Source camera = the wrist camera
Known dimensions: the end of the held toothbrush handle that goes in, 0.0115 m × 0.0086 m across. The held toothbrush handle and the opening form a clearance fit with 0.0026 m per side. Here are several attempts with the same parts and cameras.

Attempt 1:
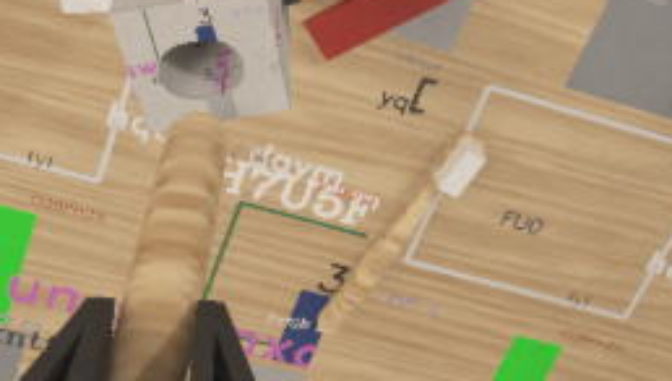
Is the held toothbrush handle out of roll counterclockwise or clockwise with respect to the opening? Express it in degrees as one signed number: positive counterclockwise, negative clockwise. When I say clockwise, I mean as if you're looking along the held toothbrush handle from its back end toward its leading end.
-17.9
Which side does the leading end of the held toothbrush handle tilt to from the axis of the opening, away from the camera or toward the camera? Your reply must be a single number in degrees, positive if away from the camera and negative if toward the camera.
-4.0
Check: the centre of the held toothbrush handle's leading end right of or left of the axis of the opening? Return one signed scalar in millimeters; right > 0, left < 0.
1.1
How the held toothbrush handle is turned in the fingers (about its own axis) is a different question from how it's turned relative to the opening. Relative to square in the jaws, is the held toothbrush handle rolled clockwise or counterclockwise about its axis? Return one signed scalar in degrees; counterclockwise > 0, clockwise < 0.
-1.8
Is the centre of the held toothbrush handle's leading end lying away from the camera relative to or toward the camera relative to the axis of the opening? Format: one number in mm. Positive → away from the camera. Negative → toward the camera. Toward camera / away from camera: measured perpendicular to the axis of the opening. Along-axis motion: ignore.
3.3
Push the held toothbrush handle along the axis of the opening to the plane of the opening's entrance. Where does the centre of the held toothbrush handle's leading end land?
[205, 84]

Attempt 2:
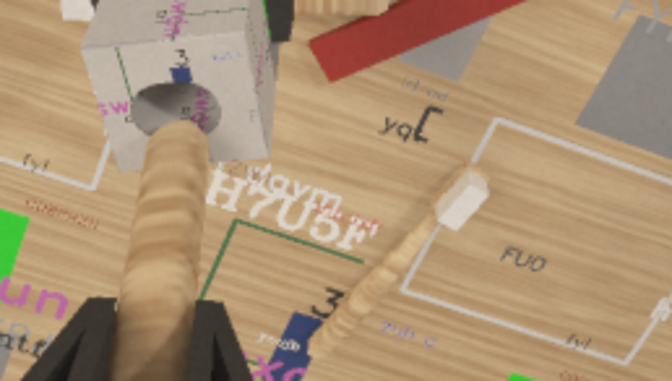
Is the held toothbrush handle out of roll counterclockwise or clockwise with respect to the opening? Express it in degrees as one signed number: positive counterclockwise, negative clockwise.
0.4
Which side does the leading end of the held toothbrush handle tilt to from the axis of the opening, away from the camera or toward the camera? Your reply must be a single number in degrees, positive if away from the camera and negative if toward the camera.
1.1
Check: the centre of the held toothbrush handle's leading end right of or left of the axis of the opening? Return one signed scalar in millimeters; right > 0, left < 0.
1.5
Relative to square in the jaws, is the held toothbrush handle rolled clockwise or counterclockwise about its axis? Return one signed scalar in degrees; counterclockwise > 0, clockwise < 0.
14.4
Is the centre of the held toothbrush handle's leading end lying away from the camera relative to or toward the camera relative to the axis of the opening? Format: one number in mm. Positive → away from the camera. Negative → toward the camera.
4.1
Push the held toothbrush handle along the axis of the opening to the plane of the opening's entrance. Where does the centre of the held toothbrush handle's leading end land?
[180, 130]

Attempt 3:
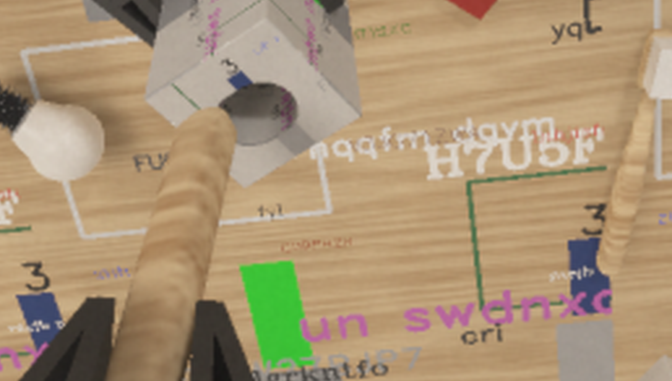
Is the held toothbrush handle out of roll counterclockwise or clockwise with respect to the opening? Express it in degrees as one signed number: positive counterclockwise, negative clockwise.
-13.7
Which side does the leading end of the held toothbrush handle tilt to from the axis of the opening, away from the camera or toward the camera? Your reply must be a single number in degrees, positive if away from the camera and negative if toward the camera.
-5.4
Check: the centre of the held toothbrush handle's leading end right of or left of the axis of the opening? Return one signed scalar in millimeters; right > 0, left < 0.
-8.5
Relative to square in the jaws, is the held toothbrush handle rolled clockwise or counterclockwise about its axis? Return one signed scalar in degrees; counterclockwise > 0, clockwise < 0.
30.6
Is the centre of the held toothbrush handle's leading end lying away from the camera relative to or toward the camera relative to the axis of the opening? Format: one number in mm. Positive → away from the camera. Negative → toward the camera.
-2.8
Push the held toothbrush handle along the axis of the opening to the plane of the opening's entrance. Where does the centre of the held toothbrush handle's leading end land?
[212, 101]

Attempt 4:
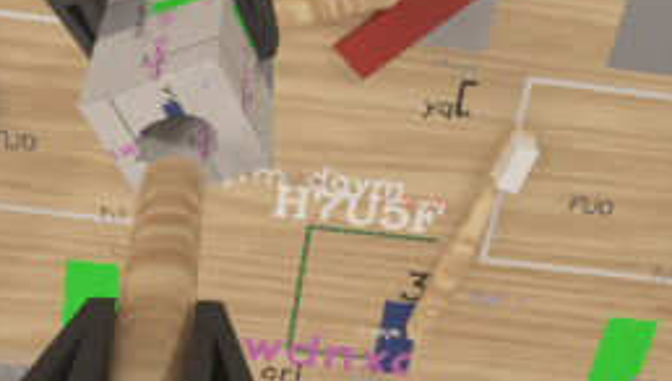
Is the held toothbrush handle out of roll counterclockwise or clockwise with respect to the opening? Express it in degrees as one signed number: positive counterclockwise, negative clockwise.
-27.1
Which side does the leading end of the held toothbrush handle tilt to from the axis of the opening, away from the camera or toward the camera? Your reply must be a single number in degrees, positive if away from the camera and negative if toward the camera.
11.4
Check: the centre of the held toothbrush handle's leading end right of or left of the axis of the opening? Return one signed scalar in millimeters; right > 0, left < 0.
0.1
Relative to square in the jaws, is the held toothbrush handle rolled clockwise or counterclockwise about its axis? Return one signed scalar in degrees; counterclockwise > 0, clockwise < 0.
0.1
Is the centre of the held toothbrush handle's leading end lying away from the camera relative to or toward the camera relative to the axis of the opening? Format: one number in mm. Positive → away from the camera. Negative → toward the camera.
-3.6
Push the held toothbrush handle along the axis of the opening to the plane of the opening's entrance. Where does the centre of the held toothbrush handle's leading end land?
[180, 129]

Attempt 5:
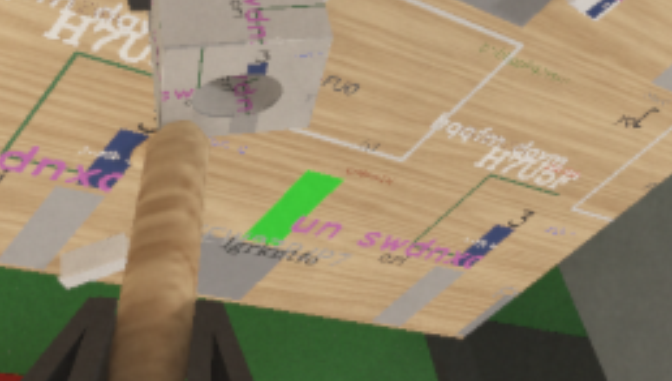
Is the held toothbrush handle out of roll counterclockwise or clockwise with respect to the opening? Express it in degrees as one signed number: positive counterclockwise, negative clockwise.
22.3
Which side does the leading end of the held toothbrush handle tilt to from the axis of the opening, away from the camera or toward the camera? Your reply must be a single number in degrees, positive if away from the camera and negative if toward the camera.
18.6
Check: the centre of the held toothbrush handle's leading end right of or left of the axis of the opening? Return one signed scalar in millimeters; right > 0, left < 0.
-11.1
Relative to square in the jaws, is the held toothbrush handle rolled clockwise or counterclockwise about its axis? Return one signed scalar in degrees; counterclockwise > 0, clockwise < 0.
22.3
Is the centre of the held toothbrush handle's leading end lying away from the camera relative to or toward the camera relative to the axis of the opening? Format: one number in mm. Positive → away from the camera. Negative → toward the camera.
7.0
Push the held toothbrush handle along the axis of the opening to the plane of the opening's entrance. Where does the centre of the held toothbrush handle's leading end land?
[179, 126]

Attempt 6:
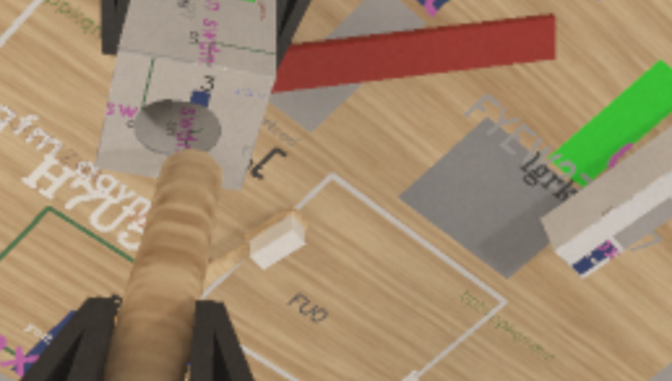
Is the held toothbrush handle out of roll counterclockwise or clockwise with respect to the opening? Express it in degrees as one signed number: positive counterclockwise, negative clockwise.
-1.2
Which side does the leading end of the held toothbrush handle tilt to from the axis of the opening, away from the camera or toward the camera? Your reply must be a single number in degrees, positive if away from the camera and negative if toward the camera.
8.9
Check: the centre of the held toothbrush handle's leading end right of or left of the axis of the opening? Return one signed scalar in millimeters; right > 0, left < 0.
4.0
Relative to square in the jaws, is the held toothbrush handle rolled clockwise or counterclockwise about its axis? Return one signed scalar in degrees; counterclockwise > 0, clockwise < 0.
-9.7
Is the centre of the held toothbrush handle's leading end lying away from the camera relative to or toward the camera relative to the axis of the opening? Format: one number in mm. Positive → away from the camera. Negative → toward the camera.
3.0
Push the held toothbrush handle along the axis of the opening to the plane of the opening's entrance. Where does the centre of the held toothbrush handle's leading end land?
[197, 142]

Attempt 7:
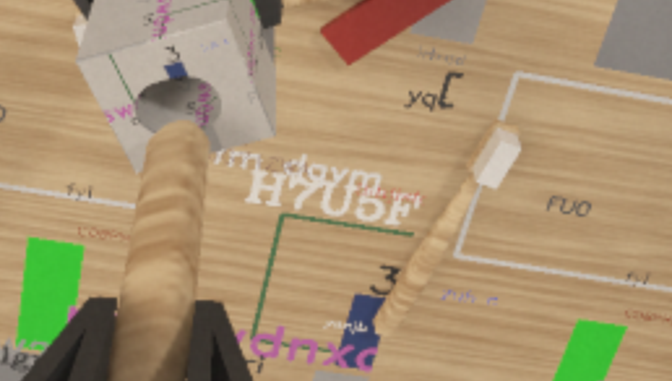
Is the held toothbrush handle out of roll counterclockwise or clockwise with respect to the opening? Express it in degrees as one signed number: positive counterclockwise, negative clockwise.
0.0
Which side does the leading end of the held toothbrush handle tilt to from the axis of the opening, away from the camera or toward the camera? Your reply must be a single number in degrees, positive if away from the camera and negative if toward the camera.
0.1
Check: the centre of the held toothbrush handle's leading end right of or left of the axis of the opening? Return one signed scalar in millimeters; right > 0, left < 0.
1.0
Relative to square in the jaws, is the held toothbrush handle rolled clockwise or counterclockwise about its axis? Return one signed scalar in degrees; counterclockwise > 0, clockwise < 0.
23.3
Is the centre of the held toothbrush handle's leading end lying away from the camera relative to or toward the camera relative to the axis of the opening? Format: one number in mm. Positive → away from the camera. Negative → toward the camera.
0.3
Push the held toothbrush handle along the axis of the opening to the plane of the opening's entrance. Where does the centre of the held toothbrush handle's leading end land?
[183, 108]
